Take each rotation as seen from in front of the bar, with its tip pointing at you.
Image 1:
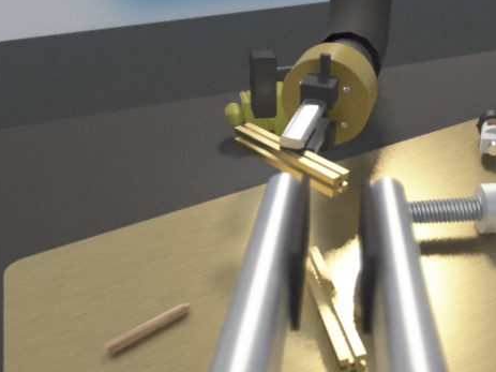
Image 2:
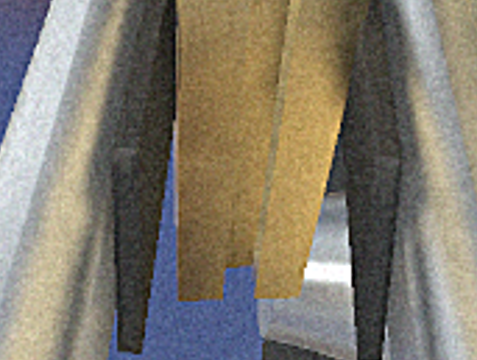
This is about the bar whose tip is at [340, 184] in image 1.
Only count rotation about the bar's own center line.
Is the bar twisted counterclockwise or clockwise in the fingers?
clockwise
